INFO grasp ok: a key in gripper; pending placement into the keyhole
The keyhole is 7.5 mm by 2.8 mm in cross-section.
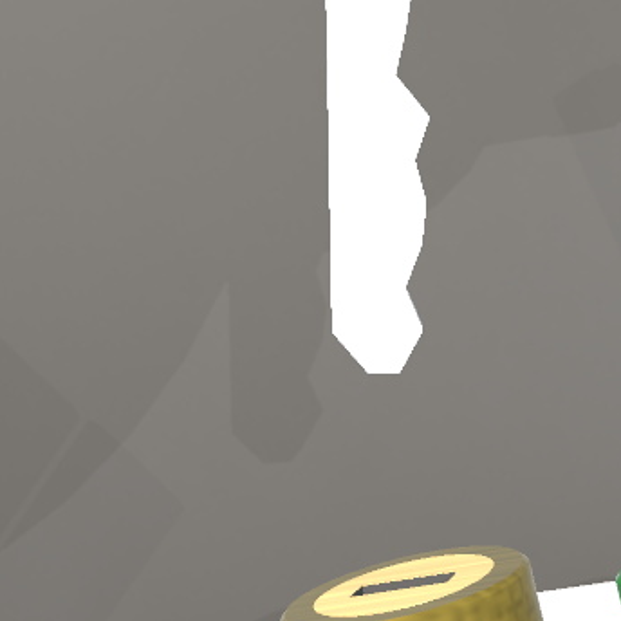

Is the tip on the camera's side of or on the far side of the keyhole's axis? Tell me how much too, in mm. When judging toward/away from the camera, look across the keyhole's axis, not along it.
0.8 mm to the camera's side
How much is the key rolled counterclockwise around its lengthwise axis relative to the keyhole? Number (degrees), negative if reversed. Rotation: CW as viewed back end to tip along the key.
19
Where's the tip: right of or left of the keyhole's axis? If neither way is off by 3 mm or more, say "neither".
neither
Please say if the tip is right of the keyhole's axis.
yes
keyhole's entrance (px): [403, 584]
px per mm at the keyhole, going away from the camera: 3.3
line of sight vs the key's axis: 79 degrees
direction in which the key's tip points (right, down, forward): [0.02, 1.00, 0.03]
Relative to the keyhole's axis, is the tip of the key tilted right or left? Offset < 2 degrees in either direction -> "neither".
left
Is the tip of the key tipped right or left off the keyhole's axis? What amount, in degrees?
12 degrees left
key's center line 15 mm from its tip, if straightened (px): [336, 165]
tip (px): [383, 370]
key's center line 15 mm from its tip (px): [380, 160]
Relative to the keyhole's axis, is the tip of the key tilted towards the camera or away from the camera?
away
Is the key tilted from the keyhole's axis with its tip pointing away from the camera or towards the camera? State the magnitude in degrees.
5 degrees away
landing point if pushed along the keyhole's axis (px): [433, 579]
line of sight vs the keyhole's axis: 77 degrees
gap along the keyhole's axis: 15.2 mm
